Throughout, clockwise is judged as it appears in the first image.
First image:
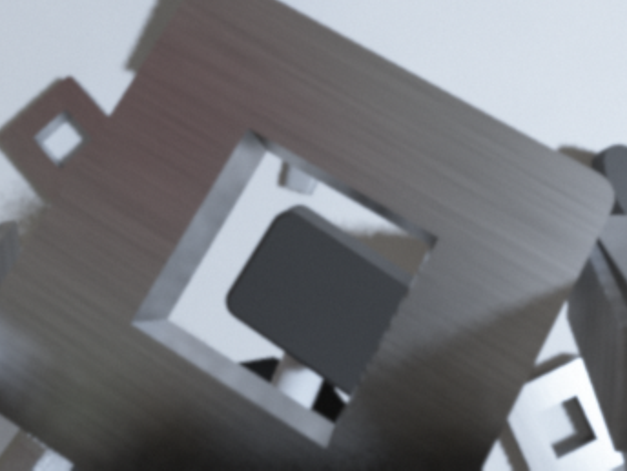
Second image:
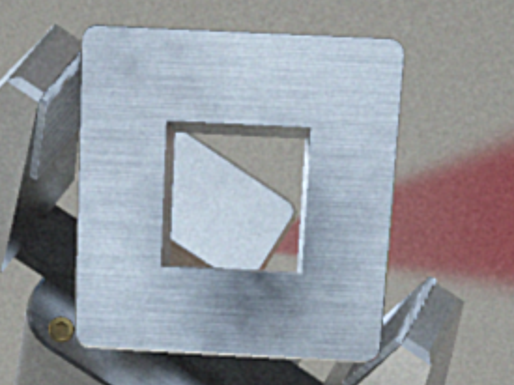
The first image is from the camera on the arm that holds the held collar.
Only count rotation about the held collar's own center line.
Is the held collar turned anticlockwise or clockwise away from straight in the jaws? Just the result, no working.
Clockwise
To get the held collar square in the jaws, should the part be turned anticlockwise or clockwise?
Anticlockwise
